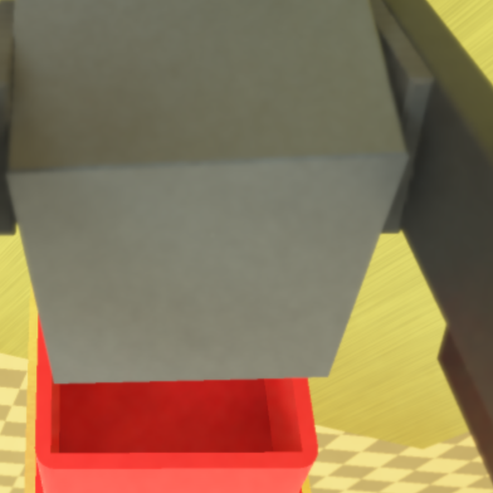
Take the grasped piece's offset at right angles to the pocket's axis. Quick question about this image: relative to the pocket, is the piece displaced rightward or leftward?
It's displaced rightward.
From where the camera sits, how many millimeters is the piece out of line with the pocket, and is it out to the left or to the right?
0.7 mm, to the right
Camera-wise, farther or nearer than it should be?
Farther
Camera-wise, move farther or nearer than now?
Nearer
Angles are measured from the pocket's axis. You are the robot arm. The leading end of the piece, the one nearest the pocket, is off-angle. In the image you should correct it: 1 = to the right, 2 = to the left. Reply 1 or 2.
2
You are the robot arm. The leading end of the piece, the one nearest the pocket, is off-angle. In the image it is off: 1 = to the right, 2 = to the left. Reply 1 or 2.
1
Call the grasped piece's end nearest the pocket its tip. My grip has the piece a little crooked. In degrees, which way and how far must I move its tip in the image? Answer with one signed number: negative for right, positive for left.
2°
